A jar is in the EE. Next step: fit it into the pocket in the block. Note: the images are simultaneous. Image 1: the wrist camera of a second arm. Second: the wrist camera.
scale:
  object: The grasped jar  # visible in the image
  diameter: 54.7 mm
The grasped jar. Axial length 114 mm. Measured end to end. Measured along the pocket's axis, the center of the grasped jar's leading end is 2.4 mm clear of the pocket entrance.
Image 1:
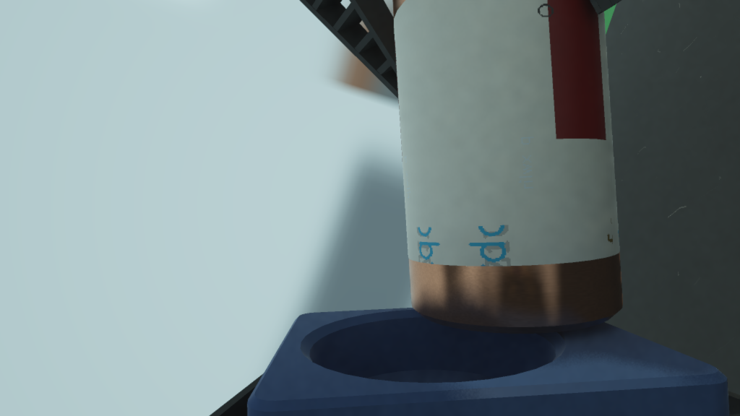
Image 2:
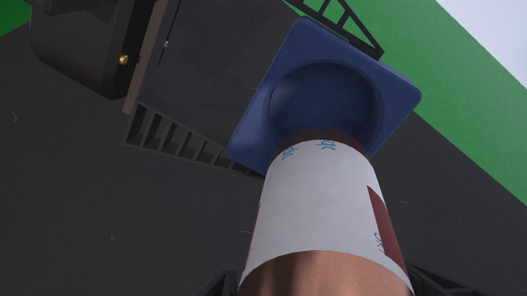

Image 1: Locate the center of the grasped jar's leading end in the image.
(510, 306)
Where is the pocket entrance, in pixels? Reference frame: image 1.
(428, 335)
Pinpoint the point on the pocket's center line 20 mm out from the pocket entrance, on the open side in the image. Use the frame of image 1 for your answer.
(424, 251)
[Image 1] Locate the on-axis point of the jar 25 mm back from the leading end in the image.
(504, 217)
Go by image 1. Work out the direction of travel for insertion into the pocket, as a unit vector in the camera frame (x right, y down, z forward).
[0.04, 1.00, -0.03]
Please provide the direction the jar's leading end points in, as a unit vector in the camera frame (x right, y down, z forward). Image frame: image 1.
[0.06, 1.00, -0.01]
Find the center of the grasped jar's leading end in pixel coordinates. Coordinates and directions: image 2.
(319, 172)
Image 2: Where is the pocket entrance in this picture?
(321, 119)
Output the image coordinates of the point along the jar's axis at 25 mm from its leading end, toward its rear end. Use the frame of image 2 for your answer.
(319, 201)
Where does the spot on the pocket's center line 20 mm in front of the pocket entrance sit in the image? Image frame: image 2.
(322, 138)
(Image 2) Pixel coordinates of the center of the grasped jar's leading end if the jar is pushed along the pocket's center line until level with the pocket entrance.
(318, 169)
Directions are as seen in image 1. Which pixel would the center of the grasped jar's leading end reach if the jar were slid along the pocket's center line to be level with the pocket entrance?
(510, 315)
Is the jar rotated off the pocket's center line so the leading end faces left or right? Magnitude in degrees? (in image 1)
Right, 1°
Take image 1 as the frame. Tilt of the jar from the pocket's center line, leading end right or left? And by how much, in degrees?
Right, 1°
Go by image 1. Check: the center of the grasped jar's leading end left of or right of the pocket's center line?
Right
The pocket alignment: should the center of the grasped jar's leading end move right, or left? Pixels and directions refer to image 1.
Left
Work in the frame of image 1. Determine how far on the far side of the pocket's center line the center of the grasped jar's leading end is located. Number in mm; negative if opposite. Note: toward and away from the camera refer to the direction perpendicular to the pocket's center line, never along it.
21.5
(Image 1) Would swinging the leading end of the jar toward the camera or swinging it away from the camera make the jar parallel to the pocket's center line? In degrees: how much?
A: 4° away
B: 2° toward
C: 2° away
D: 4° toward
B
